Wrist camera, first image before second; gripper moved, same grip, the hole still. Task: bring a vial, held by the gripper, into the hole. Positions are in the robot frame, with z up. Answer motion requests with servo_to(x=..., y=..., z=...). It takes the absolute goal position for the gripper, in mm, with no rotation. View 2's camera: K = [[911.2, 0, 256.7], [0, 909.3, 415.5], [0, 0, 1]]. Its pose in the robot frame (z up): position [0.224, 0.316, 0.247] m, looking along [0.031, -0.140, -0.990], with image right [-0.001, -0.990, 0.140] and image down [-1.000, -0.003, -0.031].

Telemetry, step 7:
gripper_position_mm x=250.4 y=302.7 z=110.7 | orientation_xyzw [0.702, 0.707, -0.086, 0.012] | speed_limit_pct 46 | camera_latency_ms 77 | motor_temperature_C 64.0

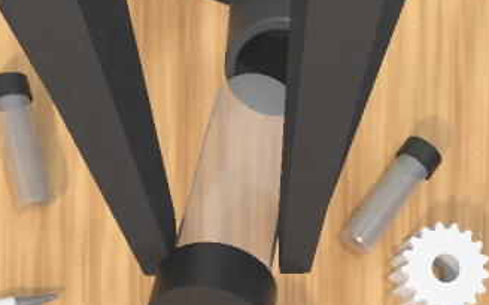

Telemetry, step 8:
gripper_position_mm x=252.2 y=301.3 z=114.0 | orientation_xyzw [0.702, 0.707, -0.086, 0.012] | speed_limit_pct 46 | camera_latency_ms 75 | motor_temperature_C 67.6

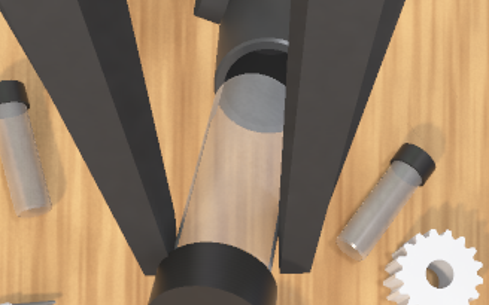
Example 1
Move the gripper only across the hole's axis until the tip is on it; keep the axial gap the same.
servo_to(x=252.7, y=299.7, z=115.1)
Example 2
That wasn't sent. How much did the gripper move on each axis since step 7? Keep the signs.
x=1.8 y=-1.4 z=3.3
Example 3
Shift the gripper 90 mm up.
servo_to(x=252.2, y=301.3, z=204.0)
